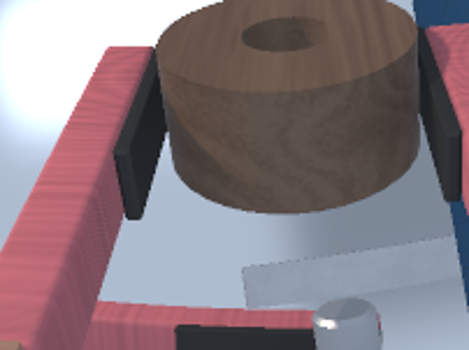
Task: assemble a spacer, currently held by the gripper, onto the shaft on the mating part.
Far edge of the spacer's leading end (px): (290, 91)
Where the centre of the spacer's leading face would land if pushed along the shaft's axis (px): (321, 305)
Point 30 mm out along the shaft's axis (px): (312, 112)
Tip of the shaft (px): (343, 309)
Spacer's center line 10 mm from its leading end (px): (290, 82)
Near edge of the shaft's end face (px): (345, 319)
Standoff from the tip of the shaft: 25.1 mm
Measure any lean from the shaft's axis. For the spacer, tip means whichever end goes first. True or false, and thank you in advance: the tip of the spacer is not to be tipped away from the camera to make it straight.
True
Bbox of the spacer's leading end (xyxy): [172, 90, 419, 215]
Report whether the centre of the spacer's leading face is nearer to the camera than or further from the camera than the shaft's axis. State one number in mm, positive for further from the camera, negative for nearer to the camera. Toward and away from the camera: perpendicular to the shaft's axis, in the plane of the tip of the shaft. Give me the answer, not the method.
2.6
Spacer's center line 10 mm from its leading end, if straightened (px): (285, 77)
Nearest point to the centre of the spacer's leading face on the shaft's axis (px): (317, 146)
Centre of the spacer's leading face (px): (295, 145)
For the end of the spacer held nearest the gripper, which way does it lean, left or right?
right
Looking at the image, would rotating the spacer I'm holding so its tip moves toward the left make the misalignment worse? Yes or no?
Yes
